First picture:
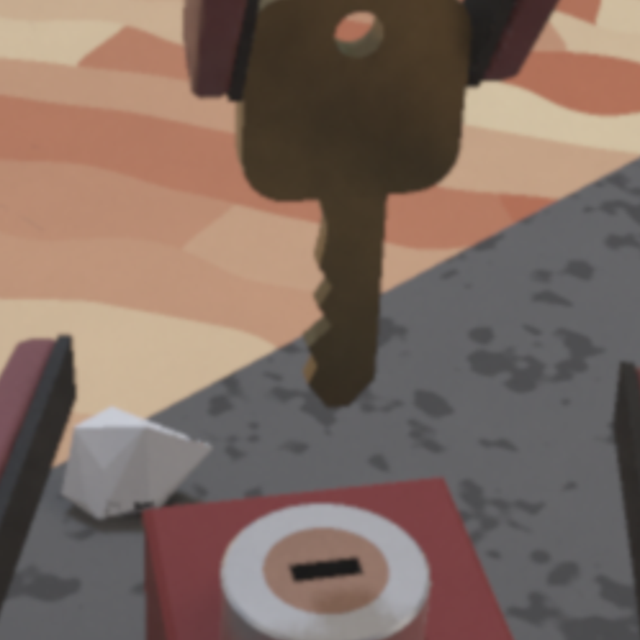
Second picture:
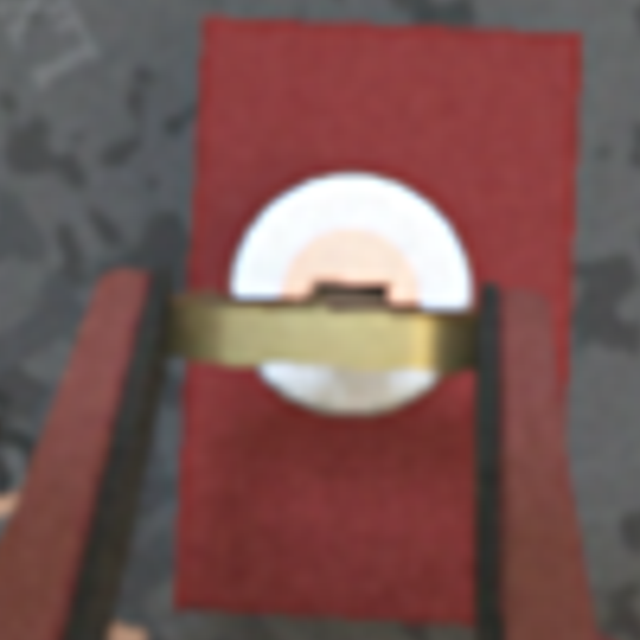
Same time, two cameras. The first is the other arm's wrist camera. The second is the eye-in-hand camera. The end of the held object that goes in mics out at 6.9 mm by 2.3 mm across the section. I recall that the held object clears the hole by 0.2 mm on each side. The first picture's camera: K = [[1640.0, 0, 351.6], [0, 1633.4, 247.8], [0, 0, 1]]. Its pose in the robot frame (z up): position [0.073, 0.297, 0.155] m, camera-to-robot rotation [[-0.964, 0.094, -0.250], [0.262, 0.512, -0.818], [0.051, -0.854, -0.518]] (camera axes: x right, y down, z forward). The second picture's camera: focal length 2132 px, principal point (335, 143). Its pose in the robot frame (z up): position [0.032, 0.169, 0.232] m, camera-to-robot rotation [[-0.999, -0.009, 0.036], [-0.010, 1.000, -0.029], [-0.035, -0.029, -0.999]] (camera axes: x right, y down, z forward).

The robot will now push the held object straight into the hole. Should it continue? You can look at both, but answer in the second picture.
Yes. It's lined up and straight, so push it straight in.
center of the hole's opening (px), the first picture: (326, 569)
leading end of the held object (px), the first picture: (335, 400)
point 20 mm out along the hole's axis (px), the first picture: (335, 412)
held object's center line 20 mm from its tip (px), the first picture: (344, 219)
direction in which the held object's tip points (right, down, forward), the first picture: [-0.05, 0.85, 0.52]
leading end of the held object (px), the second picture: (343, 306)
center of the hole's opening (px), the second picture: (350, 295)
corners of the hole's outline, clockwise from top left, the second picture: (310, 278), (392, 282), (390, 312), (309, 308)
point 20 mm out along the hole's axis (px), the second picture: (343, 306)
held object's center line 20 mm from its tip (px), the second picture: (332, 319)
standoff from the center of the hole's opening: 21.4 mm
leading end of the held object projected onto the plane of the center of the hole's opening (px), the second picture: (350, 295)
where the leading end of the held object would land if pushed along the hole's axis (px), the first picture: (325, 569)
